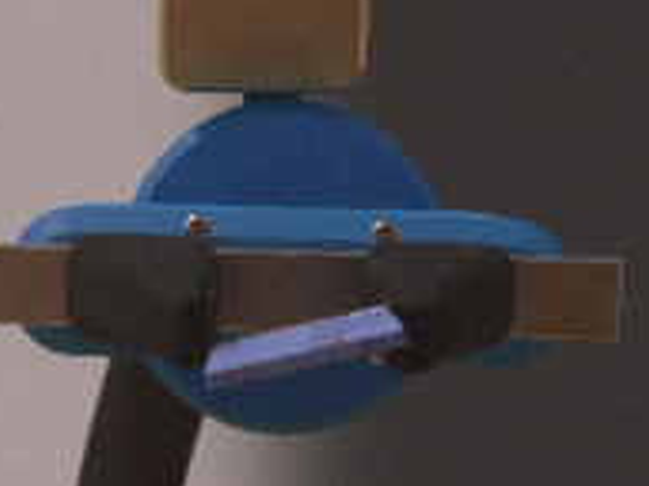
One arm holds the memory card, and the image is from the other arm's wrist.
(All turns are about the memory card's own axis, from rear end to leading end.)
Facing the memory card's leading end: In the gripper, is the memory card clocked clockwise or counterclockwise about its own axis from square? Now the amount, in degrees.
14° counterclockwise
